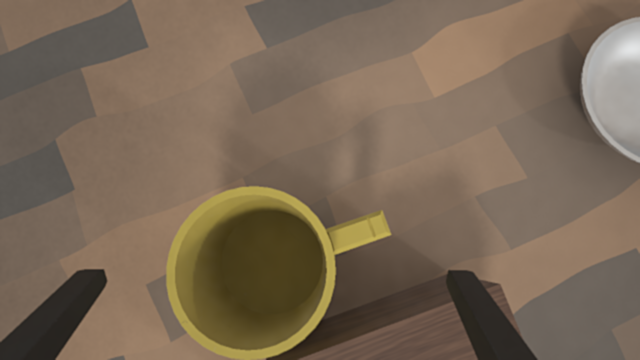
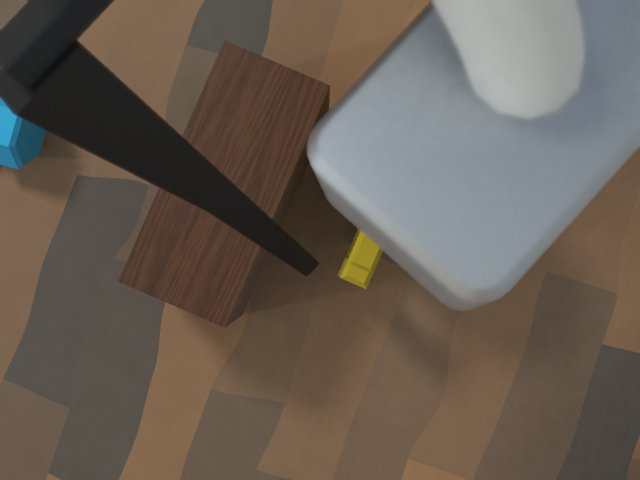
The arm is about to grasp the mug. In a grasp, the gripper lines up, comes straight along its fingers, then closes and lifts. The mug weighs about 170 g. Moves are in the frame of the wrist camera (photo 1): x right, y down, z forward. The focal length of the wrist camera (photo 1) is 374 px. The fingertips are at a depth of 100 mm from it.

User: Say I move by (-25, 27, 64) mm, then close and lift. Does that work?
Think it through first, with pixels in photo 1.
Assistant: Open fingertips: (132, 300) and (340, 300)
Their height above the table: 65 mm
Way in: clear.
The fingers overlap it by 20 mm from their tips.
Width at the pads: 59 mm
Once gripped, the pads press on it about 30° from head-on.
Weight: about 170 g
Center of mass: (277, 259)
The pads can hold that.
Answer: Yes.

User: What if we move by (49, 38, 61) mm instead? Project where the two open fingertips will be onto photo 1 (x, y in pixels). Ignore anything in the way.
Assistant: (301, 326) and (512, 327)

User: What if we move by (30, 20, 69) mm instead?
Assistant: (260, 280) and (462, 280)
